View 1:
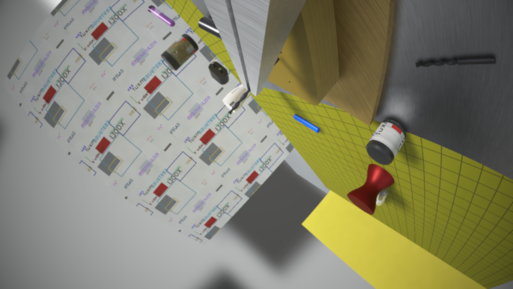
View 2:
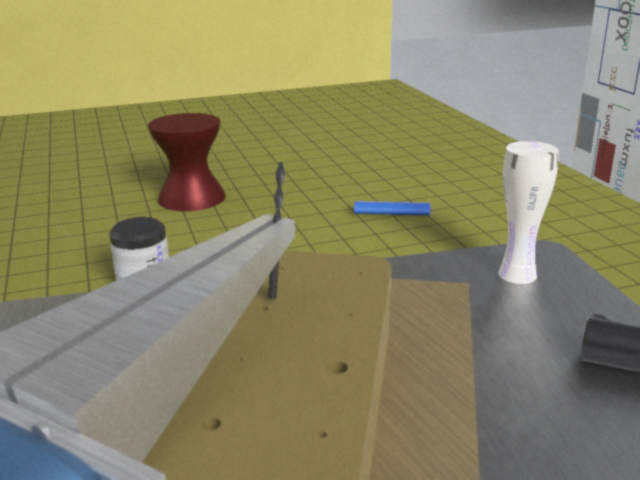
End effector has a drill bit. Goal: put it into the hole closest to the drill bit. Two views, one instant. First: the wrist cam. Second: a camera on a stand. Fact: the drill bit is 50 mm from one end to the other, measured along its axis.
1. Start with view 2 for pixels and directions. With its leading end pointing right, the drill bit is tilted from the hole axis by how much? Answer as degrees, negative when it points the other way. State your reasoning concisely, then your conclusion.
Leading end at (272, 298)
30 mm back along its center line: (277, 218)
If it were straight, that would be at (268, 222)
The difference has a component of 9.3 px right
At about 2.88 px/mm, that's 9.3 / 2.88 = 3.2 mm
Its rear end leans asin(3.2 / 30) = 6° that way, so its leading end points left
Answer: -6
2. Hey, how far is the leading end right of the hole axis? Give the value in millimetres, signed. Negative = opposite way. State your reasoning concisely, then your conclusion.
Leading end at (272, 298), hole at (262, 308)
Gap along the axis ≈ 1.5 mm
Pushed straight in, it lands at (272, 301)
Its miss has a component of 9.8 px right
Scale that way ≈ 2.78 px/mm
Offset = 9.8 / 2.78 = 3.5 mm
Answer: 3.5
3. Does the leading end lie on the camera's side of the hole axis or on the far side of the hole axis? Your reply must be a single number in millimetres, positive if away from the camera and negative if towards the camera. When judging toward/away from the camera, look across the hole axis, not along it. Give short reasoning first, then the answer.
View 2: leading end at (272, 298), hole at (262, 308)
View 1: leading end at (278, 58), hole at (279, 51)
Let g be the gap along the axis, d the offset away from view 2's camera, and s the offset to the right in view 2
s ≈ 3.5 mm
In view 2 it looks 3.7 mm out along the axis: 0.86 g + 0.51 d = 3.7
In view 1 it looks 2.1 mm across the axis (right is positive): 0.85 d - 0.52 s = 2.1
Solving: g = 1.6 mm, d = 4.6 mm
Answer: 4.6
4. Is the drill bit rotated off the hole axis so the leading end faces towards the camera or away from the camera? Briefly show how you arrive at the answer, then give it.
If it were straight, the drill bit would be seen about 60° from end-on
It's seen about 68° from end-on
Its rear end leans 68 - 60 = 8° away from the camera, so its leading end points towards the camera
Answer: towards
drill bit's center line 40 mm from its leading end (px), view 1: (239, 102)
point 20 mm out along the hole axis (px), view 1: (259, 71)
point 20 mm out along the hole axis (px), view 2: (260, 259)
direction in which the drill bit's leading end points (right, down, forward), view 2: [-0.08, 0.95, 0.29]
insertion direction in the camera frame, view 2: [0.02, 0.90, 0.43]
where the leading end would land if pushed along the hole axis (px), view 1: (279, 56)
